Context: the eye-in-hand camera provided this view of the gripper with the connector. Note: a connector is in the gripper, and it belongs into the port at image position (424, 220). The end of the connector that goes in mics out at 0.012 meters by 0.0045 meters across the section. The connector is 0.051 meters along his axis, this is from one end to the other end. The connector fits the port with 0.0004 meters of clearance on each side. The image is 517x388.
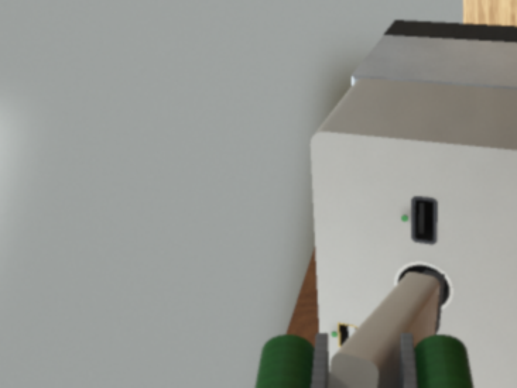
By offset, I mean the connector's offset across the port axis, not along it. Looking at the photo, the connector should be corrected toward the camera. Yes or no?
No

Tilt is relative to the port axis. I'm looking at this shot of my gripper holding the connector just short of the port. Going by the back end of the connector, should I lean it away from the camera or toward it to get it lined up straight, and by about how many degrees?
Away from the camera, 18°

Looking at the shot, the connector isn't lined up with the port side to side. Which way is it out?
Right

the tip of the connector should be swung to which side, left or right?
left
